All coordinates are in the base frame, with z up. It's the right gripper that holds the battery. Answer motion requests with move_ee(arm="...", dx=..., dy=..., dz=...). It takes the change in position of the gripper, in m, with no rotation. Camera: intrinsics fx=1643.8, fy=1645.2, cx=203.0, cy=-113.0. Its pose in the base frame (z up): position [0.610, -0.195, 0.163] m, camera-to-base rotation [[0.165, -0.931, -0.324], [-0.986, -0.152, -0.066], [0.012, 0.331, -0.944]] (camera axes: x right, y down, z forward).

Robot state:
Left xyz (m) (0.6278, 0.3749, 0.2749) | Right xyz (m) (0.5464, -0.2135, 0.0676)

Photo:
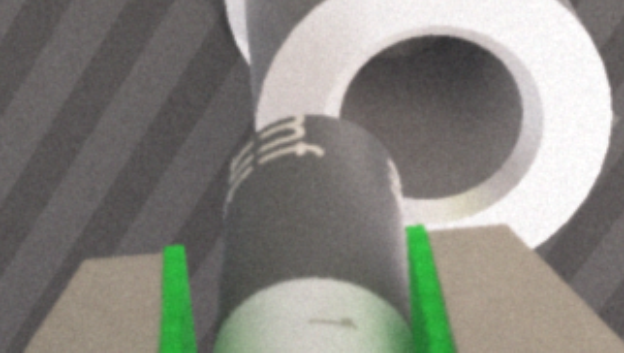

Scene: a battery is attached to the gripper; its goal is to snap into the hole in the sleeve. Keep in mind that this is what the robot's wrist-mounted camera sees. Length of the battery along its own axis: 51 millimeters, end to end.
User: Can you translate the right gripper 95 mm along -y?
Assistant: move_ee(arm="right", dx=0.0000, dy=-0.0950, dz=0.0000)
